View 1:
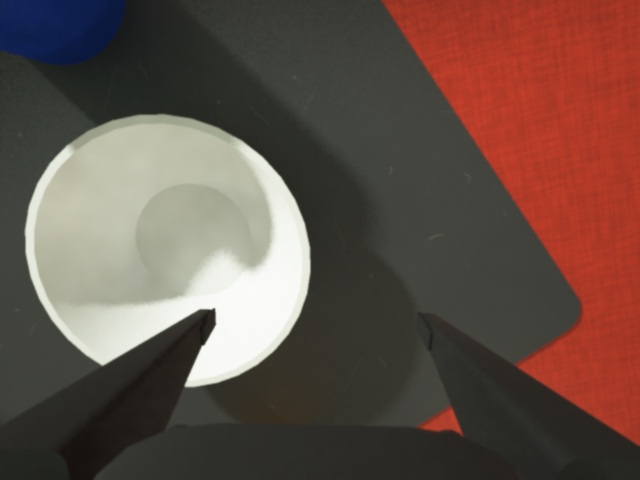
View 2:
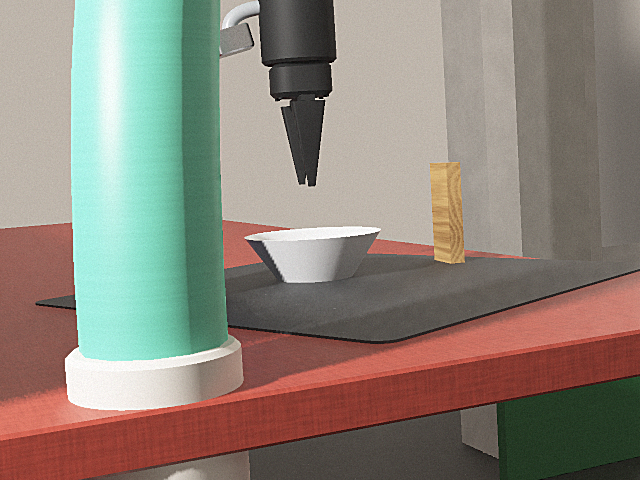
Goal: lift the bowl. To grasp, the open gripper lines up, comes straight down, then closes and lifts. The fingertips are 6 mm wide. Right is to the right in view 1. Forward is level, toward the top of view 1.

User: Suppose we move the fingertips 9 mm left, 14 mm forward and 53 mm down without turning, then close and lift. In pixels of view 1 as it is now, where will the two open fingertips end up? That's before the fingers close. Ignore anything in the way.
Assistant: (223, 239) and (371, 243)

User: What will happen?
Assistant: It swings in the fingers, since they grip too far from its center of mass.

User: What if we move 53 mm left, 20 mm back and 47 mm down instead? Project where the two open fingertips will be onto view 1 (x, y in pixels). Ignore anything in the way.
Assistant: (131, 312) and (278, 315)

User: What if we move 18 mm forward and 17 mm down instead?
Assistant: (224, 252) and (409, 256)

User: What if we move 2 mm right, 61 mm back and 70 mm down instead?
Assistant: (258, 364) and (383, 367)

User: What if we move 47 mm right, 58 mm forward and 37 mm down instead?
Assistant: (348, 140) and (521, 144)
